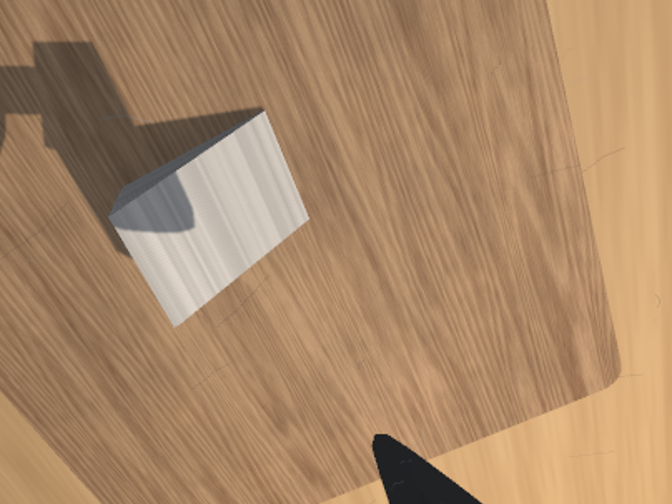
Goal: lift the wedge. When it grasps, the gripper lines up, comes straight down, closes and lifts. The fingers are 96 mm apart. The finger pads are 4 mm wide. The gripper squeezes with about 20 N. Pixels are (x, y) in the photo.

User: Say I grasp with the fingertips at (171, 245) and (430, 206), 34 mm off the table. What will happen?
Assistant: A finger hits the wedge on the way in.
